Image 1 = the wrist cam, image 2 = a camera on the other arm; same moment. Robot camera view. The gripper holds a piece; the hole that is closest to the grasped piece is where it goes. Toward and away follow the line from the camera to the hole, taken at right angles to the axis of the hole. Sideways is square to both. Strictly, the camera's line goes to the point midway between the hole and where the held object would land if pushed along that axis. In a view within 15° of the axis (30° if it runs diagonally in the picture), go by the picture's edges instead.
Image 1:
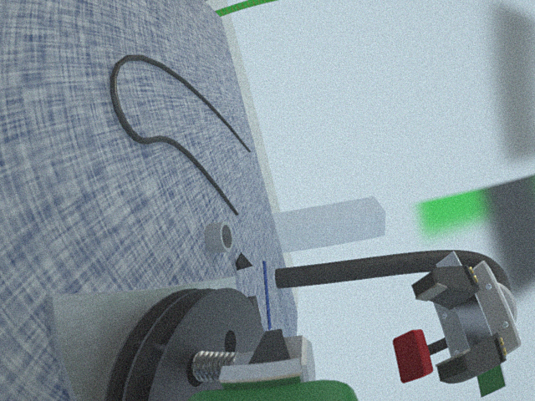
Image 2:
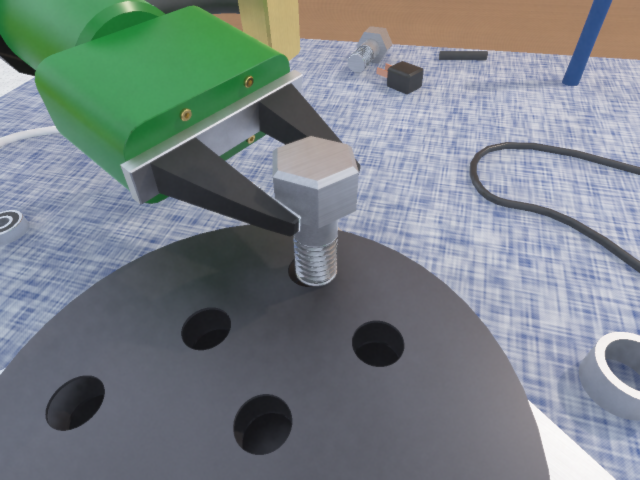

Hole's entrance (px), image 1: (197, 369)
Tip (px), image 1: (200, 366)
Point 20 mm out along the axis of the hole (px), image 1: (228, 374)
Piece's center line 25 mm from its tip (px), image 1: (240, 368)
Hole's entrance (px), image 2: (310, 269)
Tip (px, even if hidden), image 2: (316, 271)
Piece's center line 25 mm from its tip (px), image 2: (315, 232)
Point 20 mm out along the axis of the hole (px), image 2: (307, 240)
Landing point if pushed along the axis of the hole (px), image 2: (316, 272)
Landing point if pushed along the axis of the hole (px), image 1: (199, 366)
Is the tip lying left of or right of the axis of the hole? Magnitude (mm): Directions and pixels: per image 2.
3 mm right
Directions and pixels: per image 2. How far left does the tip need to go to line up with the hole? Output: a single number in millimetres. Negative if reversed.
3
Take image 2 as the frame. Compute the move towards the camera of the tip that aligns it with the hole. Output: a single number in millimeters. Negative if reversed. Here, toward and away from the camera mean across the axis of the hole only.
-2
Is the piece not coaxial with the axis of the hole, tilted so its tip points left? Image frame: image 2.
Yes
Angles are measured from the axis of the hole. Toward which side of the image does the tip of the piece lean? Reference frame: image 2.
Left
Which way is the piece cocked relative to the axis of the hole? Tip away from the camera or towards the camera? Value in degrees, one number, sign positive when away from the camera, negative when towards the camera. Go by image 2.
-3
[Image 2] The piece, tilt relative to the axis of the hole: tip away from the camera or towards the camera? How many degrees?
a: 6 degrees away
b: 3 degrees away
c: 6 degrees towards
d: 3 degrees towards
d
